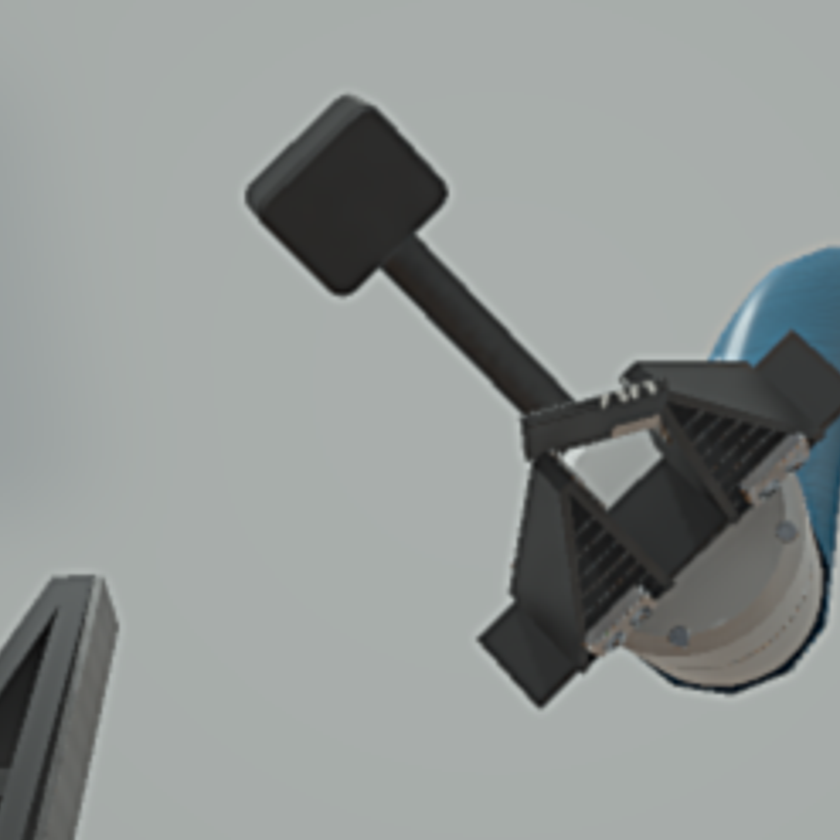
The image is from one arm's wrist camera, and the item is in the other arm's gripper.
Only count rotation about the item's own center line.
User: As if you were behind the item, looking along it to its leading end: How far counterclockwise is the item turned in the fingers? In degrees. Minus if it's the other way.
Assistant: 28
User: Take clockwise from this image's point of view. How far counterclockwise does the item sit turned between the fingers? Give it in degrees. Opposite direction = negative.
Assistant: -28
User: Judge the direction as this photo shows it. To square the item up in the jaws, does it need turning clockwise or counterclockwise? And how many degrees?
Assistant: 28 deg counterclockwise
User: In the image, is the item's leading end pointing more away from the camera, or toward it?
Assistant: toward
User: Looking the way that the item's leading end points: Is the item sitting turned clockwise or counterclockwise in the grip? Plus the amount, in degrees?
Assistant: 28 deg counterclockwise
